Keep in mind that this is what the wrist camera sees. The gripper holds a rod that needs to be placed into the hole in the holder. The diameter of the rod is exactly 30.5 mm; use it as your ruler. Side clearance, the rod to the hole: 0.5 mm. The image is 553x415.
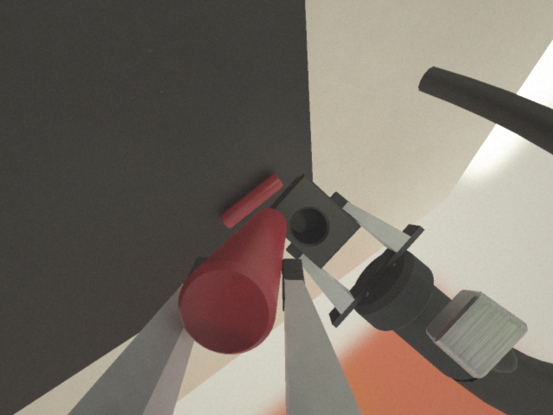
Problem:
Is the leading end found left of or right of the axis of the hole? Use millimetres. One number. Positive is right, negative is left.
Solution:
-35
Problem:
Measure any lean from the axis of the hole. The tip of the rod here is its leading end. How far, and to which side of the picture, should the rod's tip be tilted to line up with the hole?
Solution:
4° to the left
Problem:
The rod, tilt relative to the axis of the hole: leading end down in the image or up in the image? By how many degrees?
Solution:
Up, 2°
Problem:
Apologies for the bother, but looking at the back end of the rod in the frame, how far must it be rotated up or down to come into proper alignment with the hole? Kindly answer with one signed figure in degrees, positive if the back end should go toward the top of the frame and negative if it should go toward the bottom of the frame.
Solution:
+2°
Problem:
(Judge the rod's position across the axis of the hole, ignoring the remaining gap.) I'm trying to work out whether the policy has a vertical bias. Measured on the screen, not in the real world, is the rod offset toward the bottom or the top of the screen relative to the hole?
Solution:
Top
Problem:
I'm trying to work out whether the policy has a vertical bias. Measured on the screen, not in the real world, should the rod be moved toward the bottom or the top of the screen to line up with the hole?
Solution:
Bottom
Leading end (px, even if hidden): (269,225)
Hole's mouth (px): (309,226)
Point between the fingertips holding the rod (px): (249,263)
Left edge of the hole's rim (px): (291,226)
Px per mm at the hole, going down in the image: 1.1
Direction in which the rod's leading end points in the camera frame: [0.06, -0.12, 0.99]
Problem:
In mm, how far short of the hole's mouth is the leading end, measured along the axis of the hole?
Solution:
Unclear when looking along the axis: about 0 to 7 mm. A side view would settle it.
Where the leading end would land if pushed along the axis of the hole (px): (269,225)
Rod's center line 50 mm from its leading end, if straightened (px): (266,238)
